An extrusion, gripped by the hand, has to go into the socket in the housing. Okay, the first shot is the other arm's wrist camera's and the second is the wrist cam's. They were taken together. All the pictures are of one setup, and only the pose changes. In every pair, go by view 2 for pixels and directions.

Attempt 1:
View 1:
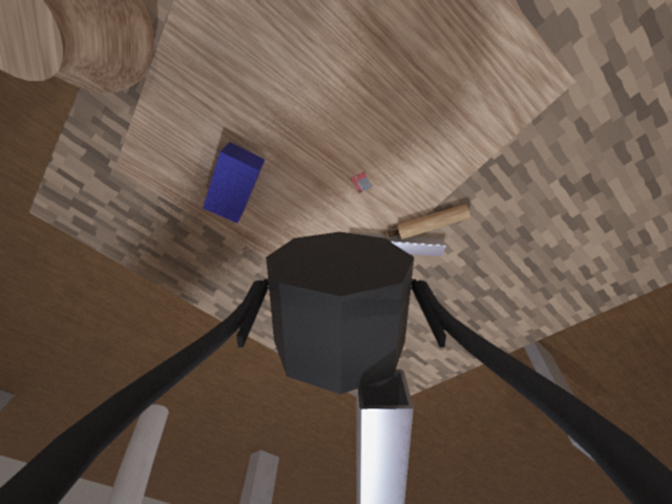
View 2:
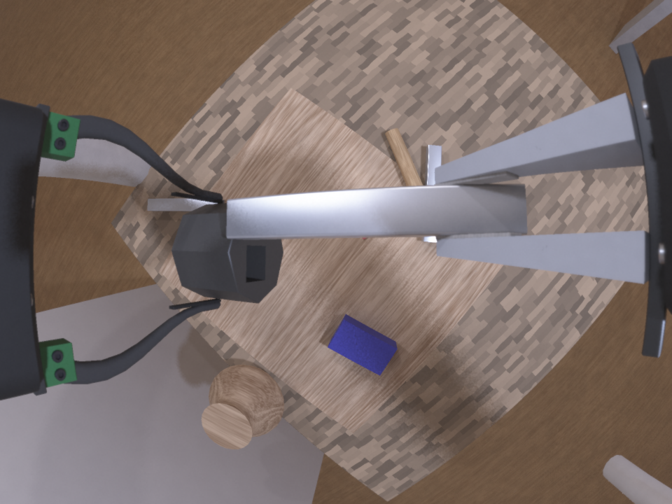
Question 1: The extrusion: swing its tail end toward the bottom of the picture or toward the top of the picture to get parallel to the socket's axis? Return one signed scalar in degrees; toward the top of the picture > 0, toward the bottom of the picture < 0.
-1
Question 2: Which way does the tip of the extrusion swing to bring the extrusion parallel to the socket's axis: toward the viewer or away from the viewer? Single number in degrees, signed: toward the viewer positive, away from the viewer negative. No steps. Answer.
1
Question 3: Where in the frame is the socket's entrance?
(256, 263)

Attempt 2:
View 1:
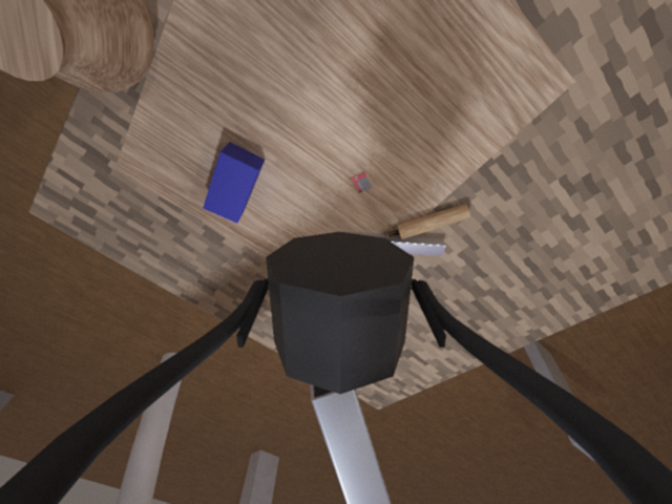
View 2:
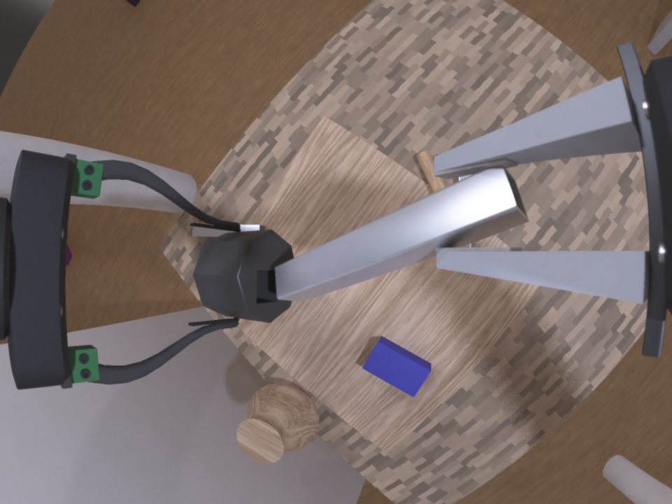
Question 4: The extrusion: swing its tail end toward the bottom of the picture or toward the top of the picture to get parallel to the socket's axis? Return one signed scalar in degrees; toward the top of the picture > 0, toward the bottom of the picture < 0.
-16
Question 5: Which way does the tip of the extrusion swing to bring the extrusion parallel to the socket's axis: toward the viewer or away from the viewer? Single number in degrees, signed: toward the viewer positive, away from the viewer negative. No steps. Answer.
15
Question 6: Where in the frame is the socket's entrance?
(267, 286)

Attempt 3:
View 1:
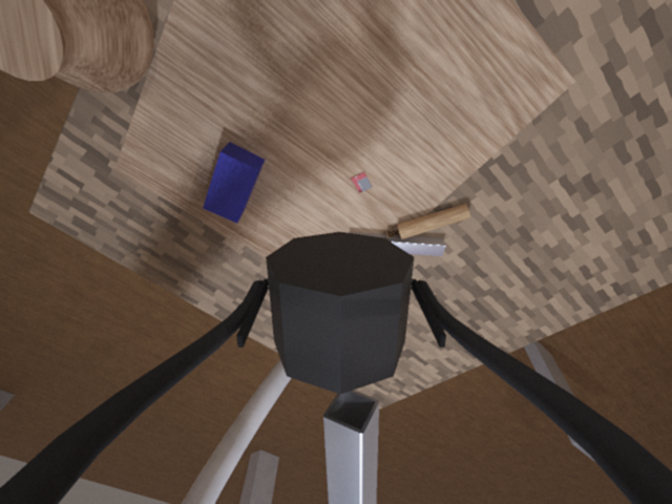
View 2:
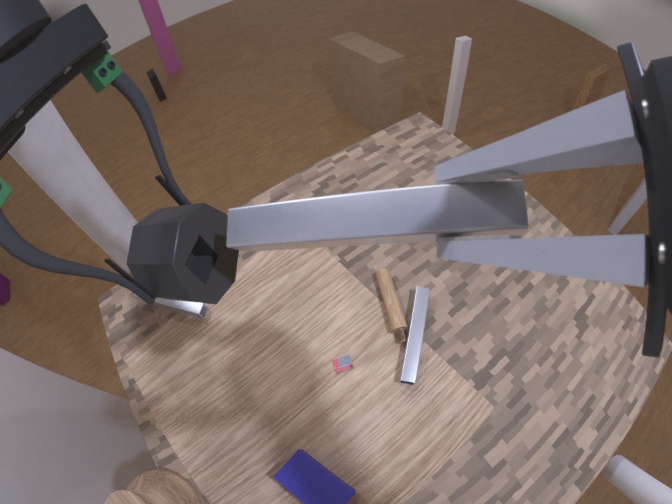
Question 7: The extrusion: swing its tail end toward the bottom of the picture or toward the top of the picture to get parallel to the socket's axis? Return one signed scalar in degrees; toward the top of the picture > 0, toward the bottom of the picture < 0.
-2
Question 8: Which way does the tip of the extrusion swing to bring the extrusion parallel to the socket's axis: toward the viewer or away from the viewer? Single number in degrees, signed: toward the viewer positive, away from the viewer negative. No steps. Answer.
0
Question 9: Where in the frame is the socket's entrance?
(202, 260)

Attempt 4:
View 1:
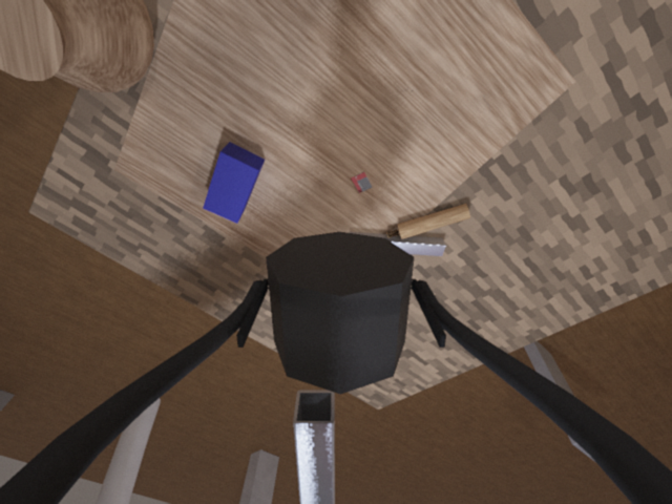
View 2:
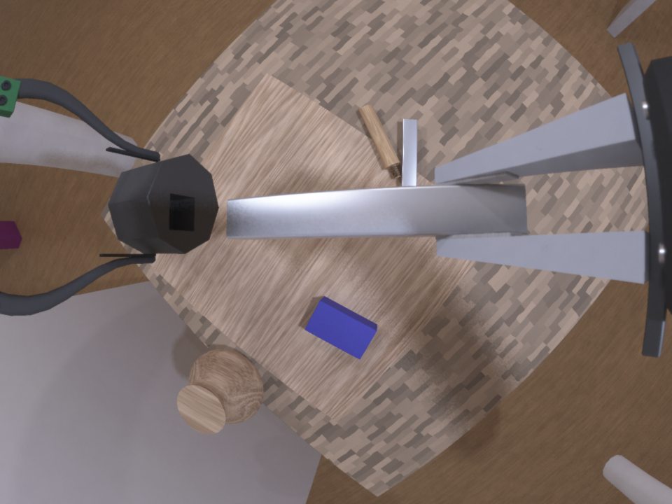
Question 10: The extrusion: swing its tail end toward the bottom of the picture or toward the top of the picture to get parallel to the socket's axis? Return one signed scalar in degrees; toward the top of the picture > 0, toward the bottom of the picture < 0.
0
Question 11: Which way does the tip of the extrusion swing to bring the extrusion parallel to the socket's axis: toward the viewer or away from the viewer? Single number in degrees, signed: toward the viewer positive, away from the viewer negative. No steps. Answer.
-1
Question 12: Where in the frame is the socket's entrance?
(182, 212)
